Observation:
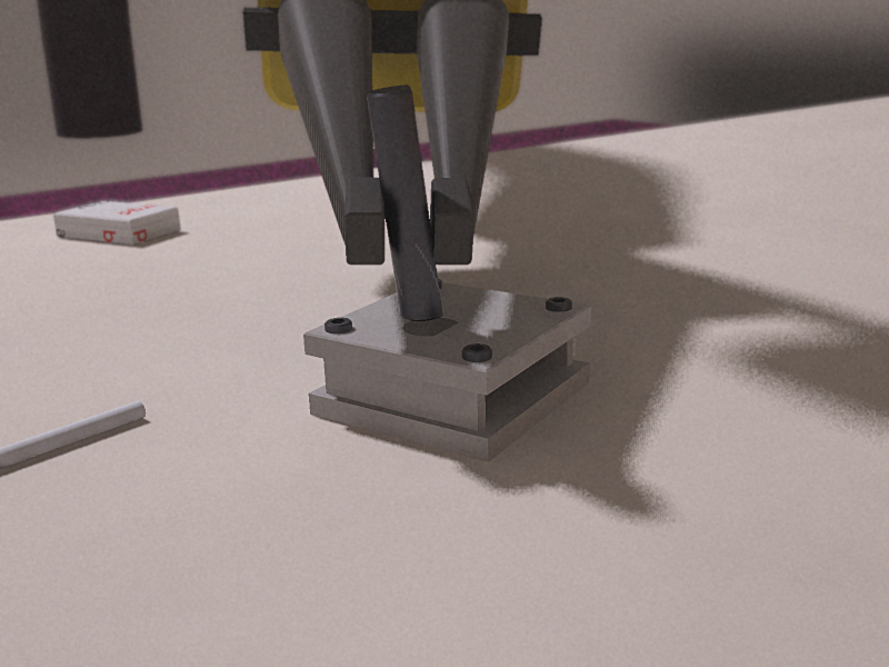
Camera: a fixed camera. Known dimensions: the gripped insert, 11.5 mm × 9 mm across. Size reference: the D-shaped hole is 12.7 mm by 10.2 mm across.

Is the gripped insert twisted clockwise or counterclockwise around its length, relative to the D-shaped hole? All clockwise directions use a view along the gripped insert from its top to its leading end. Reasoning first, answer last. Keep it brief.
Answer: Across its leading end, its midline runs from (408, 315) to (444, 309)
Matched to the D-shaped hole, that would run from (411, 310) to (441, 314)
So it's rolled about 38° counterclockwise
Answer: Counterclockwise
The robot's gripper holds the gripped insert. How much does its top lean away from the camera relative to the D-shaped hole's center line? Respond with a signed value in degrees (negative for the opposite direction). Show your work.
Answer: Leading end at (426, 312)
30 mm back along its center line: (407, 176)
If it were straight, that would be at (420, 174)
The difference has a component of 0.9 px toward the camera
At about 0.83 px/mm, that's 0.9 / 0.83 = 1.1 mm
Its top leans asin(1.1 / 30) = 2° that way, so its leading end points away from the camera
Answer: -2
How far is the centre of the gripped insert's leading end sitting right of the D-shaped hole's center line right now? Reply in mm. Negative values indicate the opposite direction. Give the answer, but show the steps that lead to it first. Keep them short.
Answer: Leading end at (426, 312), D-shaped hole at (431, 326)
Gap along the axis ≈ 3.8 mm
Pushed straight in, it lands at (427, 328)
Its miss has a component of 4.6 px left
Scale that way ≈ 4.56 px/mm
Offset = 4.6 / 4.56 = 1.0 mm
Answer: -1.0
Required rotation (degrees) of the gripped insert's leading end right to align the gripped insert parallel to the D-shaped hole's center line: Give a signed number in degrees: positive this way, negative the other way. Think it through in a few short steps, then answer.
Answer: Leading end at (426, 312)
30 mm back along its center line: (407, 176)
If it were straight, that would be at (420, 174)
The difference has a component of 13.7 px left
At about 4.84 px/mm, that's 13.7 / 4.84 = 2.8 mm
Its top leans asin(2.8 / 30) = 5° that way, so its leading end points right
Answer: -5
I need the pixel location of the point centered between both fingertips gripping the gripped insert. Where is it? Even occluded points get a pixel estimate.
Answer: (409, 240)
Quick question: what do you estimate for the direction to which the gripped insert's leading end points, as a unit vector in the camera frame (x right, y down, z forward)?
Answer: [0.12, 0.93, 0.35]
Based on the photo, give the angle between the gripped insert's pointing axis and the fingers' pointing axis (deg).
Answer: 75
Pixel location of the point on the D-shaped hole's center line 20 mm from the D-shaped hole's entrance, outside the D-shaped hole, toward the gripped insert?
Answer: (428, 238)
